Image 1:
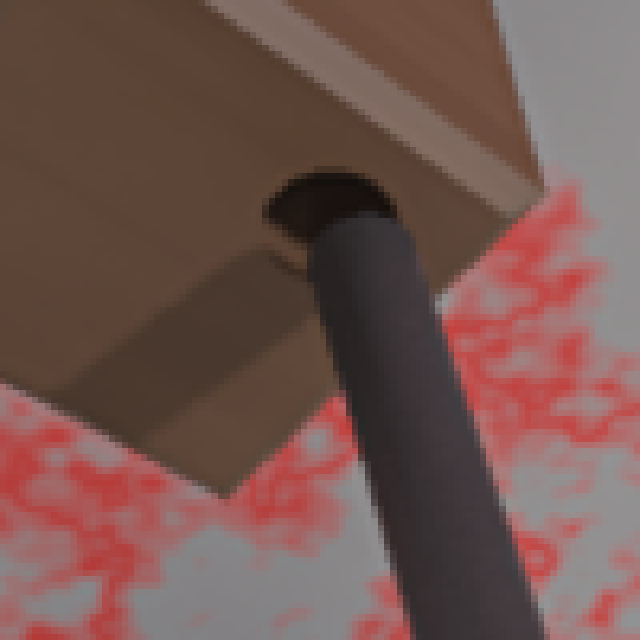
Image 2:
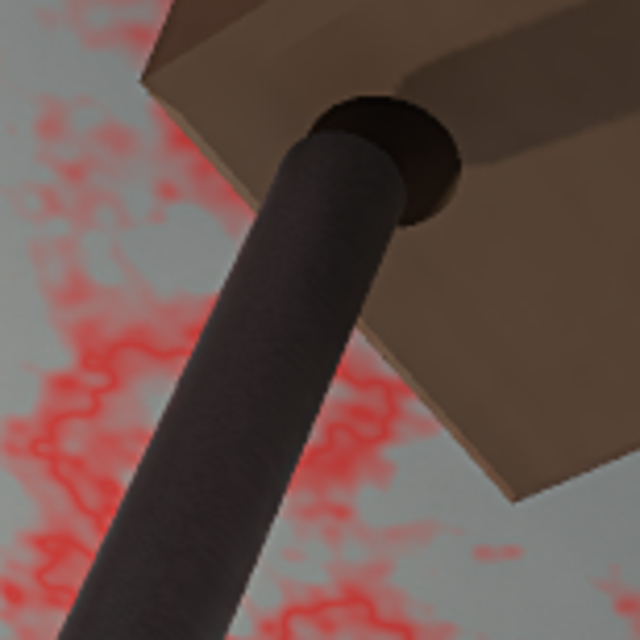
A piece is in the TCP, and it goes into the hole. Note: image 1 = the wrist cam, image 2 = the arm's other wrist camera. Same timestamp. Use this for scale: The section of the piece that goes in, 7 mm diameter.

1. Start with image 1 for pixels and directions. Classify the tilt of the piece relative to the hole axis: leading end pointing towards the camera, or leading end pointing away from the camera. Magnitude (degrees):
0°

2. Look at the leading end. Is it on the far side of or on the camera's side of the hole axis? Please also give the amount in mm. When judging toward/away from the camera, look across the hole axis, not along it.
1 mm to the far side

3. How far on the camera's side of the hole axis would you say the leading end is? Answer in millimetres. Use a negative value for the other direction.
-1
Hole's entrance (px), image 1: (330, 227)
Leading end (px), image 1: (362, 262)
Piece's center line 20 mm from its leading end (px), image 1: (428, 474)
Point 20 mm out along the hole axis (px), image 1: (367, 438)
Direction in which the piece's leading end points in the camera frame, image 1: [-0.29, -0.73, 0.62]
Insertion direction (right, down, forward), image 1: [-0.22, -0.74, 0.63]
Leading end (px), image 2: (341, 187)
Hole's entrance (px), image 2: (382, 163)
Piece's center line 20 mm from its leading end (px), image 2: (233, 432)
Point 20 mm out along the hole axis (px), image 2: (307, 406)
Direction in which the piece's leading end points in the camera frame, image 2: [0.32, -0.72, 0.61]
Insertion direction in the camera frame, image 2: [0.26, -0.74, 0.63]
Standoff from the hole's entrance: 3 mm
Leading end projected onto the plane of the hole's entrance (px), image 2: (353, 150)
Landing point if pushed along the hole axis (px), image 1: (356, 230)
